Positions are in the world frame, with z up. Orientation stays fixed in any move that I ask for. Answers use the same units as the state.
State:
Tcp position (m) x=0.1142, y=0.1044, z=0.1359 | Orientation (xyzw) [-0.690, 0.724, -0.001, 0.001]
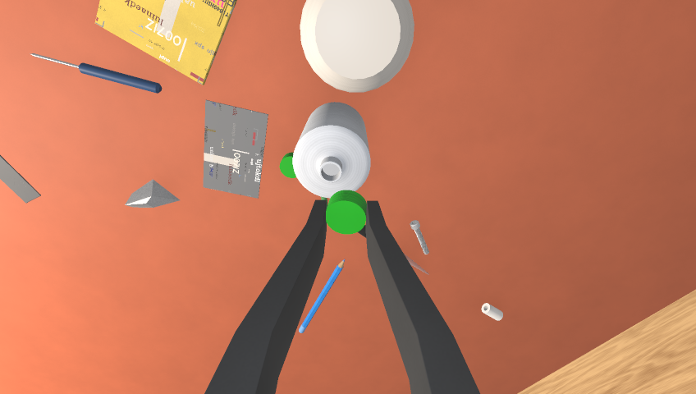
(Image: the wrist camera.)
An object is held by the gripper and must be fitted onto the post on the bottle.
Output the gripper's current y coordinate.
0.1044
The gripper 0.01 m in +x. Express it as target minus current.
x=0.0100, y=0.0000, z=0.0000
